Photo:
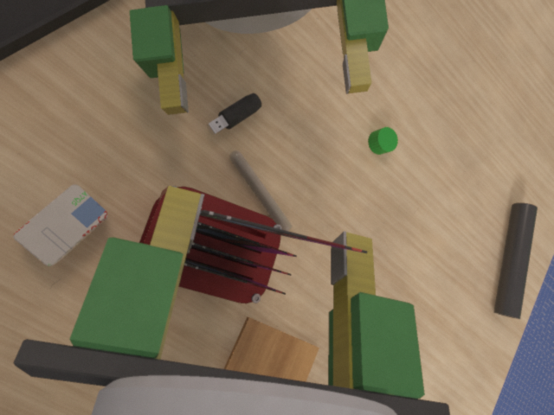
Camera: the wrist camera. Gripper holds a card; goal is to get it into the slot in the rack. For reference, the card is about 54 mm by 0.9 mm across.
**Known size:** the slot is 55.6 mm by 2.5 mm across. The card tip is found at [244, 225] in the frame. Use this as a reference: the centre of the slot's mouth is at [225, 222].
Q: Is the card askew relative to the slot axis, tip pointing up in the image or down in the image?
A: Up
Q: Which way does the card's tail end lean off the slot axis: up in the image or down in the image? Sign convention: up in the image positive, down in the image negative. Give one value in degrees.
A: -2
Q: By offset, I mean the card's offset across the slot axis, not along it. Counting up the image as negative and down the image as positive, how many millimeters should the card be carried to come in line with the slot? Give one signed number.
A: -2.3 mm
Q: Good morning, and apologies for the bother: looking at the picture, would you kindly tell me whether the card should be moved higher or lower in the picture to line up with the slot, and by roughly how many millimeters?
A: Higher, by 2.3 mm
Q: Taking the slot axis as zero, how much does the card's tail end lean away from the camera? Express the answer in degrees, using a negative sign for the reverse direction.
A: -10
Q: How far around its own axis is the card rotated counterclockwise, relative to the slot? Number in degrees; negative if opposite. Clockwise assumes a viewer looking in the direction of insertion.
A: 5
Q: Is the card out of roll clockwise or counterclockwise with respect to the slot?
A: Counterclockwise
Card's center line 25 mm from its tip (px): [253, 226]
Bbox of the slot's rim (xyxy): [180, 204, 266, 238]
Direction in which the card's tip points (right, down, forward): [-0.24, 0.02, 0.97]
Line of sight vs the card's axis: 9°
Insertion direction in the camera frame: [-0.40, 0.05, 0.92]
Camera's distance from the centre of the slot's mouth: 22.8 cm
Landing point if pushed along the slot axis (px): [228, 225]
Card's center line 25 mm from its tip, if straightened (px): [261, 225]
